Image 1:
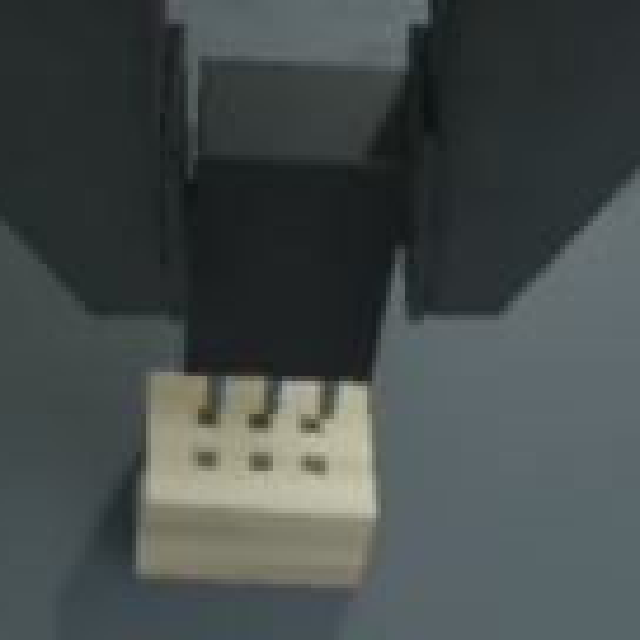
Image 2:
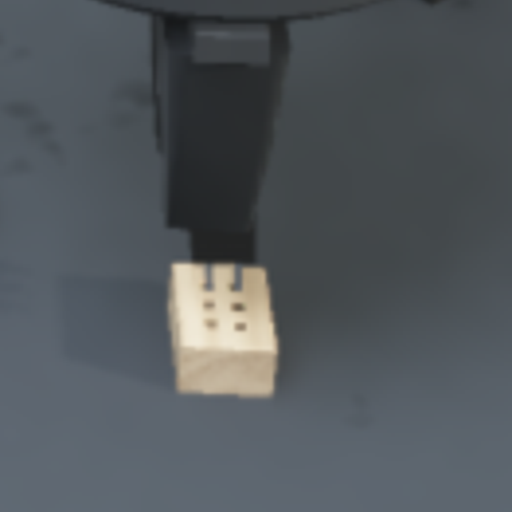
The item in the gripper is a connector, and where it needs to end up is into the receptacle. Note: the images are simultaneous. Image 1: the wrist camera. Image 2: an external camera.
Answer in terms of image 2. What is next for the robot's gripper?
Tilt the connector's rear end 5 degrees right, pivoting on its bottom. Shift the connector 1 mm right. Then guide it straight in.
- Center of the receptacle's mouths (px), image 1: (259, 440)
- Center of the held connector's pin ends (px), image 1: (269, 387)
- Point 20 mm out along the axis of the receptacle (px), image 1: (286, 293)
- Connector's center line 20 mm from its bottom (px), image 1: (288, 241)
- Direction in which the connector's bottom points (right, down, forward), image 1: [-0.08, 0.67, 0.74]
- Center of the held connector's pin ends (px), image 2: (221, 270)
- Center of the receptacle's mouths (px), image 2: (223, 305)
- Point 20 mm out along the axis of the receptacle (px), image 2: (231, 224)
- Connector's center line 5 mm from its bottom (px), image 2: (220, 249)
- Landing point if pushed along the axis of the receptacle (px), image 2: (218, 304)
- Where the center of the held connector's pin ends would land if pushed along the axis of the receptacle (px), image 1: (258, 447)

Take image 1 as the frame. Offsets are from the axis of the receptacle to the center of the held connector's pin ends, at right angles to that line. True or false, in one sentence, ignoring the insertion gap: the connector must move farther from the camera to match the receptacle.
True, it must move farther from the camera.

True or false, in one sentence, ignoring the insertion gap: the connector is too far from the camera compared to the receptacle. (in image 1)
False, it is not too far from the camera.
